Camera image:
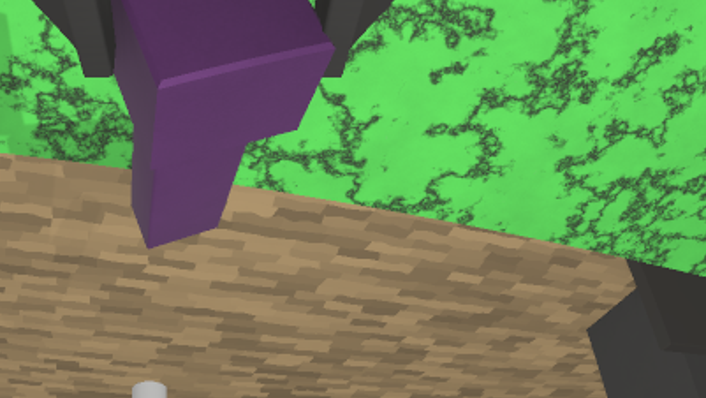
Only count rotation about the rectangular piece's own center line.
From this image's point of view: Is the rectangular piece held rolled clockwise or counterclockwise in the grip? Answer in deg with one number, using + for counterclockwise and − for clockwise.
21
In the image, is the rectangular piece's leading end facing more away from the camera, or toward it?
away
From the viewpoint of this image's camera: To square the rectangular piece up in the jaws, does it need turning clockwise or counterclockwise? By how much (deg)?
21° clockwise
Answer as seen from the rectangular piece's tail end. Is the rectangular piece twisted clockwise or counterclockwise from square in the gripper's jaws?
counterclockwise
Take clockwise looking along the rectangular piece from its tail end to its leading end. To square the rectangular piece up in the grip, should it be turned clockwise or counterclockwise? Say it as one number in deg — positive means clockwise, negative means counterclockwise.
21
